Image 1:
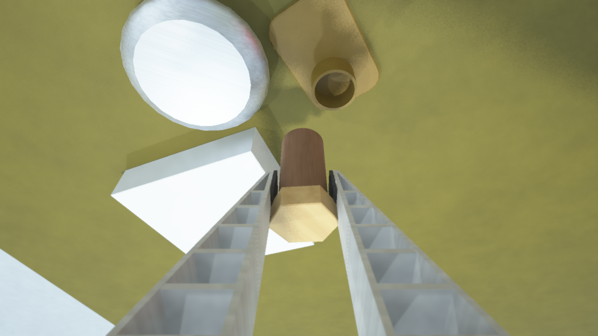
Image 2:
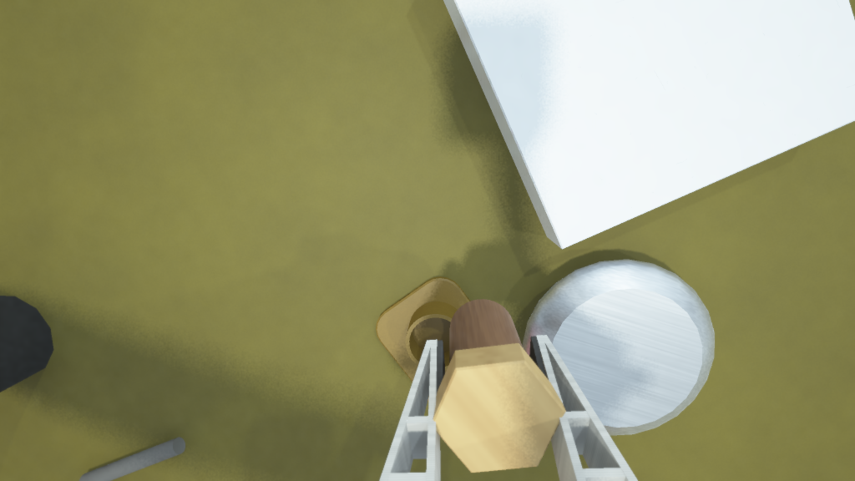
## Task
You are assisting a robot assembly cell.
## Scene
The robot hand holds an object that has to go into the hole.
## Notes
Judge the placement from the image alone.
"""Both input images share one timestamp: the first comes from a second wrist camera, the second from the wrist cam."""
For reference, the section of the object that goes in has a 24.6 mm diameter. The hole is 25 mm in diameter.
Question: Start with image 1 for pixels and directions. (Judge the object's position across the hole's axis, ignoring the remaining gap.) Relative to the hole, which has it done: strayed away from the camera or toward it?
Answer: away
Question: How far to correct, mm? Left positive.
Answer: -21.9 mm
